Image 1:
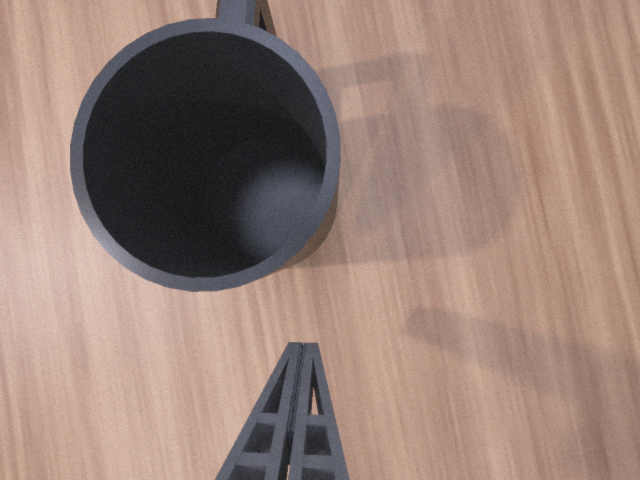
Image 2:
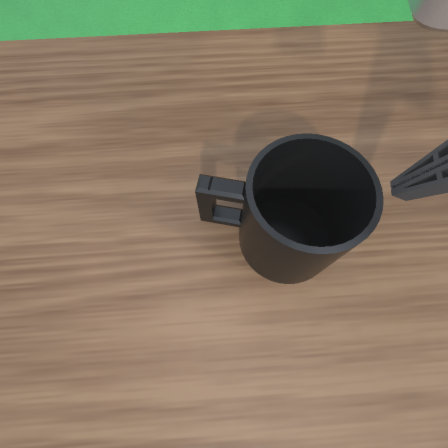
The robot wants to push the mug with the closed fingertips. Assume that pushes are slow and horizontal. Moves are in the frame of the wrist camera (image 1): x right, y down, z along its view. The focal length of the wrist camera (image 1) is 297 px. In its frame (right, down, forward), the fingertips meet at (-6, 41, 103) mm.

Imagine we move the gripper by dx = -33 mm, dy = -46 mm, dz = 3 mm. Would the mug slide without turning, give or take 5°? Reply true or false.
false
